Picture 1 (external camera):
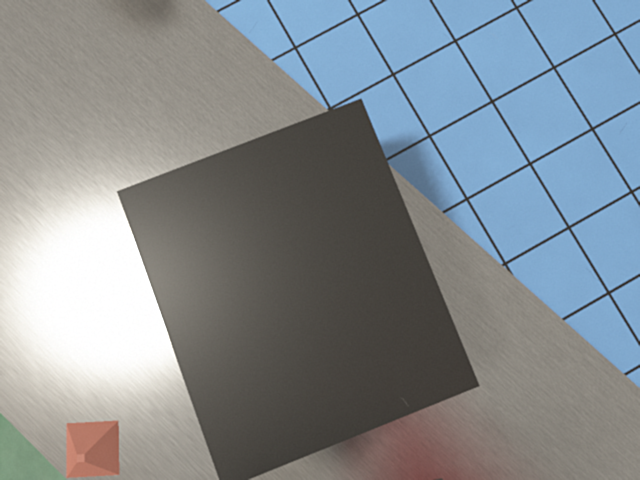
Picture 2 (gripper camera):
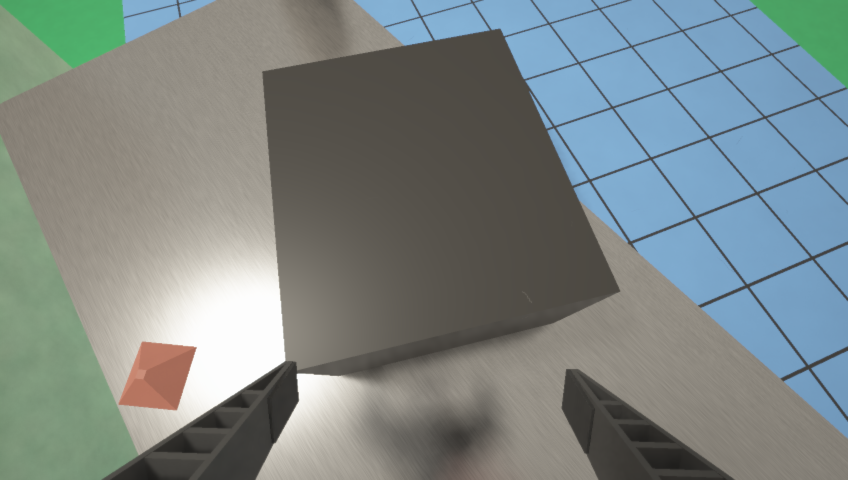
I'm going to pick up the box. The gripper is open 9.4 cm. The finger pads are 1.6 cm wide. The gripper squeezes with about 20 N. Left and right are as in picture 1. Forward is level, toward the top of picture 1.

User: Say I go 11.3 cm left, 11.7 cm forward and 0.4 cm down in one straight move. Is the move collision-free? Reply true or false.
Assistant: true
